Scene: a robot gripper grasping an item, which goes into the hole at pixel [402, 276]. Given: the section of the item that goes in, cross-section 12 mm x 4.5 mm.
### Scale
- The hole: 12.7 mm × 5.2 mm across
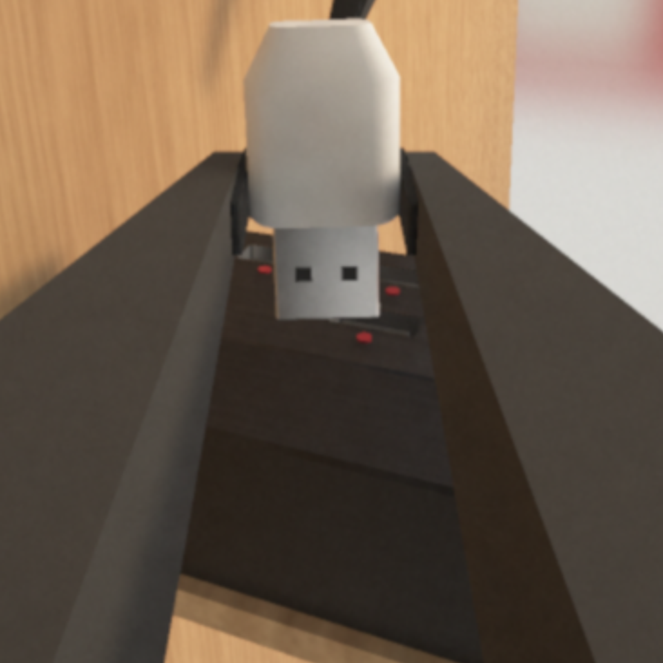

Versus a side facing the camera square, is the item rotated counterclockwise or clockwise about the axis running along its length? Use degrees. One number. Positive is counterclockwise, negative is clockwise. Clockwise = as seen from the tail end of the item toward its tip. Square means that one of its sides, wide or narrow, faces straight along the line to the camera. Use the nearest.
-0.6

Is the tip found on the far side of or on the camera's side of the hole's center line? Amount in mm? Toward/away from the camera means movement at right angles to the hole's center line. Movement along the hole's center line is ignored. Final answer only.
Camera's side, 30 mm

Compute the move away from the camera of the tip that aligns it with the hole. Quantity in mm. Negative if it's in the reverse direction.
30

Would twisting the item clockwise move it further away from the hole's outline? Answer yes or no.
No

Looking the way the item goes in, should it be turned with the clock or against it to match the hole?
With it

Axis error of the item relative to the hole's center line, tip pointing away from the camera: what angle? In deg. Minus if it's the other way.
-2.6

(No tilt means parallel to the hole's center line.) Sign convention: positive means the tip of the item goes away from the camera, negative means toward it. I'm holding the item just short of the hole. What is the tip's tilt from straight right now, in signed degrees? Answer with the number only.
-2.6

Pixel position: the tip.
(327, 310)

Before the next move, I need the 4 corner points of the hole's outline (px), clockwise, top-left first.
(368, 263), (446, 275), (438, 290), (358, 277)

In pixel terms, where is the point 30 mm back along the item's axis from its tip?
(320, 61)

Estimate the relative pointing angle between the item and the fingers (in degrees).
95.3 degrees

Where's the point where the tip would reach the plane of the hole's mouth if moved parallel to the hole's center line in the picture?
(328, 388)

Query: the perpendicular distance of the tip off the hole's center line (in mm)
31 mm
